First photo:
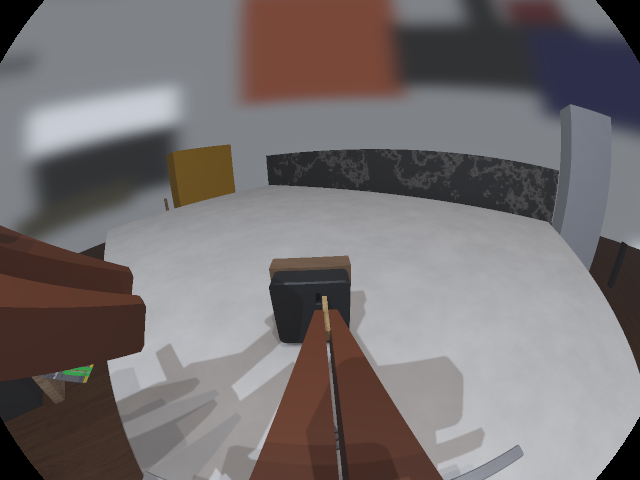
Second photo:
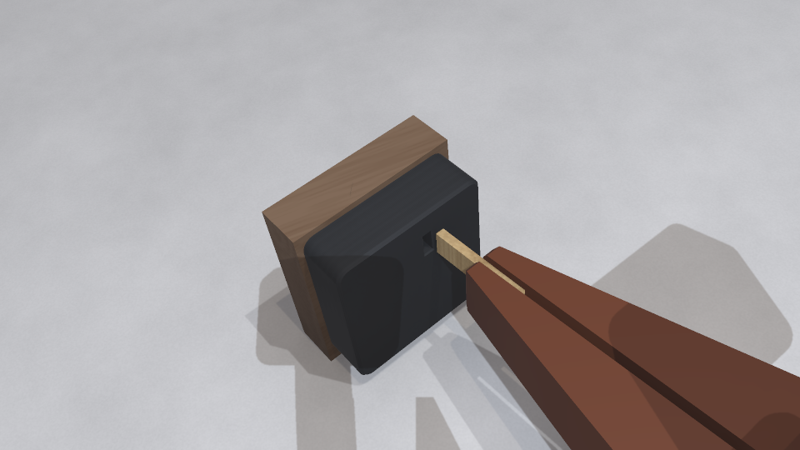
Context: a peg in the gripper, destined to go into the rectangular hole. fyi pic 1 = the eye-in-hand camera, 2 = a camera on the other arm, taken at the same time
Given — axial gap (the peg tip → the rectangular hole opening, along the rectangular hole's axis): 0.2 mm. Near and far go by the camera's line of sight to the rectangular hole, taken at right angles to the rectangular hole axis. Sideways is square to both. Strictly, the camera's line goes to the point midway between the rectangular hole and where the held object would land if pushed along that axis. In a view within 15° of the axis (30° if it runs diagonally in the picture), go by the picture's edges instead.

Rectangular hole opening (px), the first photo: (318, 298)
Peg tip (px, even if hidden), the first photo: (324, 300)
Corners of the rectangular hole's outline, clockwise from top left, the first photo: (315, 293), (320, 293), (321, 303), (316, 304)
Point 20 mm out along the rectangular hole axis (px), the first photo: (318, 319)
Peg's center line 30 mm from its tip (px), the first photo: (327, 333)
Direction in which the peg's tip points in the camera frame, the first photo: [-0.04, -0.35, 0.93]
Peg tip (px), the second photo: (439, 239)
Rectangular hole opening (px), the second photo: (428, 243)
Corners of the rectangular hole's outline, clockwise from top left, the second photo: (423, 237), (431, 231), (433, 249), (425, 255)
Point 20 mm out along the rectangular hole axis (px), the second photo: (477, 284)
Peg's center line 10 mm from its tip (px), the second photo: (463, 258)
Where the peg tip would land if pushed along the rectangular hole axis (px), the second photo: (438, 239)
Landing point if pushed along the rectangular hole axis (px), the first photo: (324, 300)
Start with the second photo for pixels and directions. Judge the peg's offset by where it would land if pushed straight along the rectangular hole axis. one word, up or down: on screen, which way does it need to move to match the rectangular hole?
down
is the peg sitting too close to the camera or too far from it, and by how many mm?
too far from the camera, 2.9 mm
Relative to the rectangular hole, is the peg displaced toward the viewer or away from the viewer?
Away from the viewer
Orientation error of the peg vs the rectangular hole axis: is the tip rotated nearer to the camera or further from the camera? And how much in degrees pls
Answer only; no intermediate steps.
0°
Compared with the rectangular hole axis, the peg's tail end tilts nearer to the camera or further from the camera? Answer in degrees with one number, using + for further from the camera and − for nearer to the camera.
0
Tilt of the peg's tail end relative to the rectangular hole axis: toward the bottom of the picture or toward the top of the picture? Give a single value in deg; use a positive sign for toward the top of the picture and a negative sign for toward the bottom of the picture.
2
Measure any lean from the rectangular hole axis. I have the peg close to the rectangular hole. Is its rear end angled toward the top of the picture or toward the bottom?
Top
